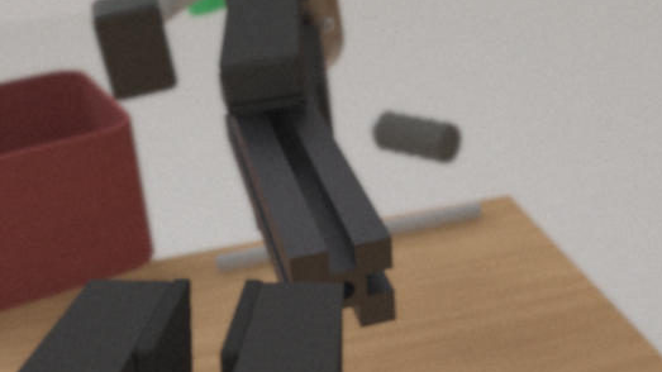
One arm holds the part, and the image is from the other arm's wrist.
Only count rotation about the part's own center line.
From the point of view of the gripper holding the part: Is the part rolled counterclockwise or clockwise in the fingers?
counterclockwise
